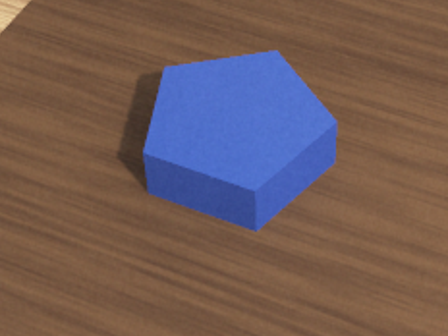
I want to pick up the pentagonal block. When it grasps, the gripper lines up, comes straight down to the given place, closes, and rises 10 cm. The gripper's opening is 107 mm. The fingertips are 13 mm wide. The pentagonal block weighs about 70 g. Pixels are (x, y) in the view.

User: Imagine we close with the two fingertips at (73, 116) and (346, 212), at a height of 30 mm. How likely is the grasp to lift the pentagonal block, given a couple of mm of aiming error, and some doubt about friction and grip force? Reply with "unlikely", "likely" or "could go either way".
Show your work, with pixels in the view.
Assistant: Way in: clear.
Between the pads: nothing. They close 7 mm short of it.
Answer: unlikely
